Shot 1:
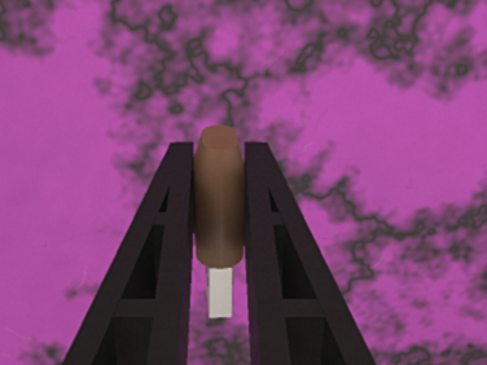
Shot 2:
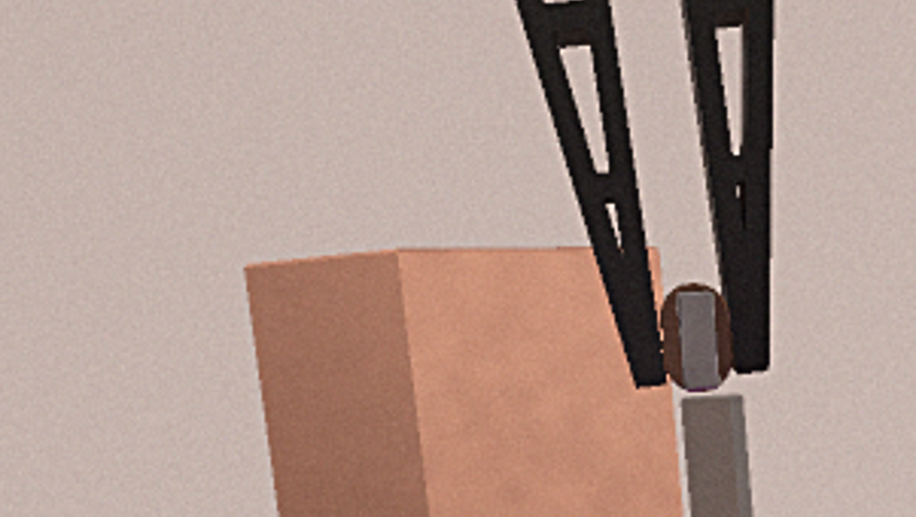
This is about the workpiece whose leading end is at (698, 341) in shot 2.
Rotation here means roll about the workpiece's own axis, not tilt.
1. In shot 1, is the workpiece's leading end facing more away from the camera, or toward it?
Away
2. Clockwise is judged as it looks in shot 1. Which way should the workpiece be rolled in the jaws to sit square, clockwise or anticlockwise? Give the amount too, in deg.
Clockwise, 4.3 degrees
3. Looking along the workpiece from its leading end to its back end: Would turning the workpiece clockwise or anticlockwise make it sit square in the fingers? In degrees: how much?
Anticlockwise, 4.3 degrees
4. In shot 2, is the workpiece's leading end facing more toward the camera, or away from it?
Toward
